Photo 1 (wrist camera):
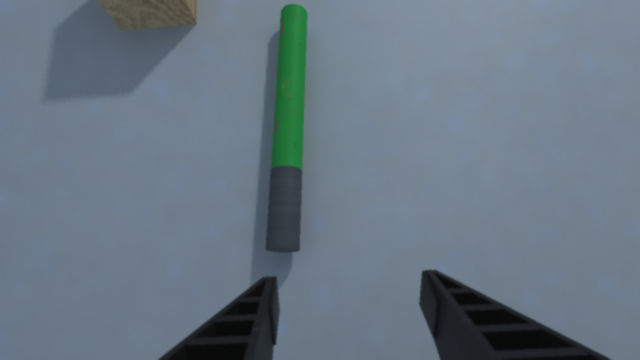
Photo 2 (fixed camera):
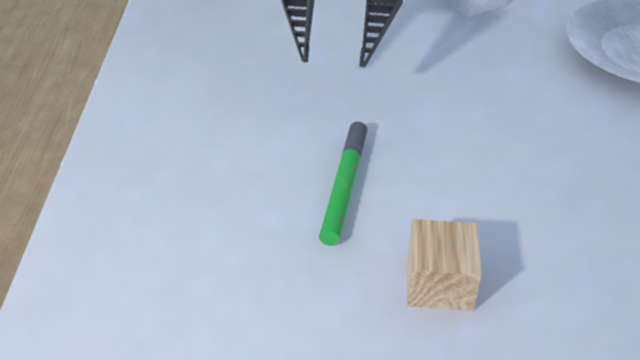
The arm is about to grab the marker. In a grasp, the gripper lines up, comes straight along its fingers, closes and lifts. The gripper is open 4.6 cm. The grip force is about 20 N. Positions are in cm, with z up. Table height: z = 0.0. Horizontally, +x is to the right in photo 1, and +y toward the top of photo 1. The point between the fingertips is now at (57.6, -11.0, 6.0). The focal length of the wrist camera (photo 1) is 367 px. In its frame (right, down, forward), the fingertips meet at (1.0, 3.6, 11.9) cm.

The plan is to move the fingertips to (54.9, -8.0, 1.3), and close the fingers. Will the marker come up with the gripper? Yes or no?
Yes

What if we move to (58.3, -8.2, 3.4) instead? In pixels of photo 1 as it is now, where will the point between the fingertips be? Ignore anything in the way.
(360, 222)

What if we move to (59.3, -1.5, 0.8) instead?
(368, 109)
